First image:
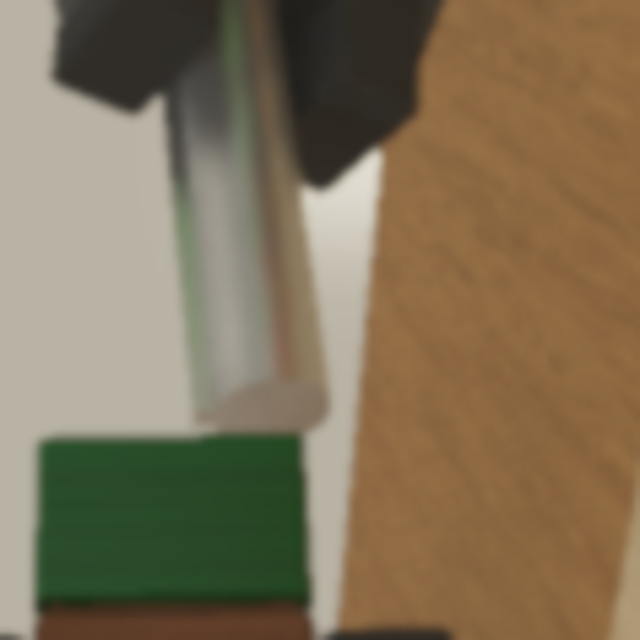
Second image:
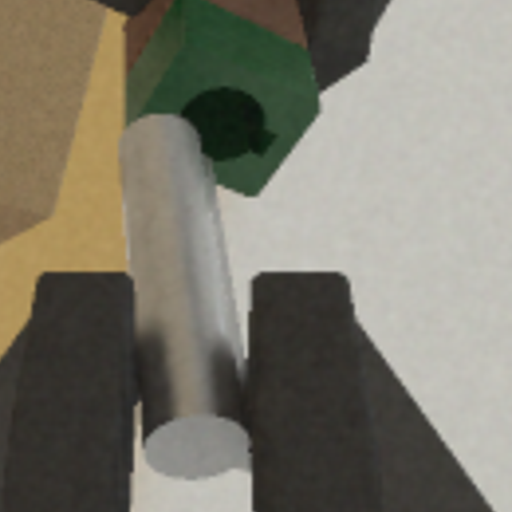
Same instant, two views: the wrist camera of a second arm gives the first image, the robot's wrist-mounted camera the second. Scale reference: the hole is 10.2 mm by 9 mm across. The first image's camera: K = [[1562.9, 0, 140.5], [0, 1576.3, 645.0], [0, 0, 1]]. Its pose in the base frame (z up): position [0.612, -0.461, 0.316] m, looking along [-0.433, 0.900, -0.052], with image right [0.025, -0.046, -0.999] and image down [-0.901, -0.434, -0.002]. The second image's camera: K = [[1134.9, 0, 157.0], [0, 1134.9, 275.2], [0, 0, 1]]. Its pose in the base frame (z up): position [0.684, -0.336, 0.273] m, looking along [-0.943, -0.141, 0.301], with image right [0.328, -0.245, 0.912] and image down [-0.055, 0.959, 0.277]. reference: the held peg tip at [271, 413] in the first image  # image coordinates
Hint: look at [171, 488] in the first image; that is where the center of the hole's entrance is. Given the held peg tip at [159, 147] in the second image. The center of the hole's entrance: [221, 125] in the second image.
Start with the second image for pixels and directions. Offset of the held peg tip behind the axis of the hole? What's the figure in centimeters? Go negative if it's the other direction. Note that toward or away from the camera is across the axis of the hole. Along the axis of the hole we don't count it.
-0.24
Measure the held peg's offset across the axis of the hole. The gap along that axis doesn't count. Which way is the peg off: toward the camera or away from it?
Toward the camera, 2.4 mm.
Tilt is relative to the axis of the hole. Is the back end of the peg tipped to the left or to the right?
right
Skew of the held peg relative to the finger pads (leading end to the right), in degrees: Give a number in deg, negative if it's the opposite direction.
-6
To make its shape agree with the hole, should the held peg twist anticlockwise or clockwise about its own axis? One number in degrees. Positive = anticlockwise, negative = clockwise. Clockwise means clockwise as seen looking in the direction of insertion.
+1
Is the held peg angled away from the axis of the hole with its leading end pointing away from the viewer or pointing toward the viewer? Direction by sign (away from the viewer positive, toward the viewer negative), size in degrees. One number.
-3
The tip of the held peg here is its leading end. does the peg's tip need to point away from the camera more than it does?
yes
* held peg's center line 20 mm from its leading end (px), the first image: [241, 167]
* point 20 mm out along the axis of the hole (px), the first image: [167, 225]
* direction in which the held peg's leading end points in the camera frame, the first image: [0.07, 0.91, -0.40]
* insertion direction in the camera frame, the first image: [0.01, 0.92, -0.38]
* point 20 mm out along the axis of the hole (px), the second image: [237, 256]
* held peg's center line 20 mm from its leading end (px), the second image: [177, 297]
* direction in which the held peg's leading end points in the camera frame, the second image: [-0.08, -0.71, 0.70]
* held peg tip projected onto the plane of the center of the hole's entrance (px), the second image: [157, 110]
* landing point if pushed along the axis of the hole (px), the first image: [275, 498]
